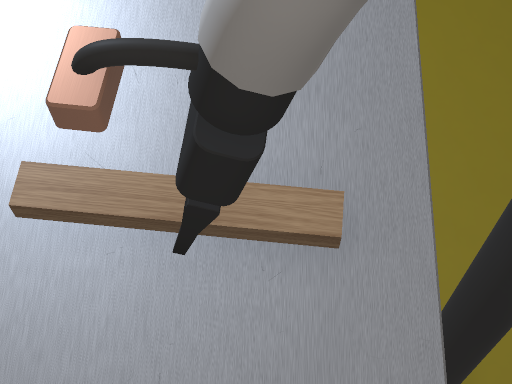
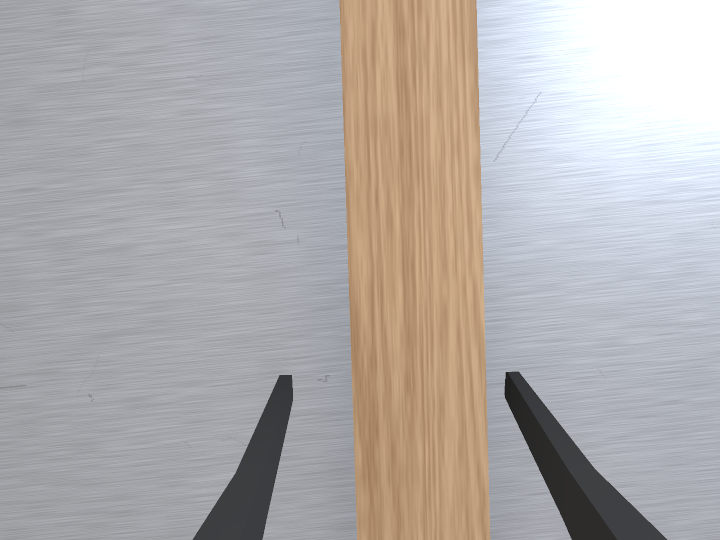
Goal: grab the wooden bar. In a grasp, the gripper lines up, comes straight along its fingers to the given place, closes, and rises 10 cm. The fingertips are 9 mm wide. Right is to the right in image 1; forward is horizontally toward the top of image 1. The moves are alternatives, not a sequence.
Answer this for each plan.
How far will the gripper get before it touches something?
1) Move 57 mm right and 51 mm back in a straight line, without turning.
About 13 mm
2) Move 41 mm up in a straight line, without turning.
All the way
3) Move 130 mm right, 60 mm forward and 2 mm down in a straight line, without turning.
About 36 mm
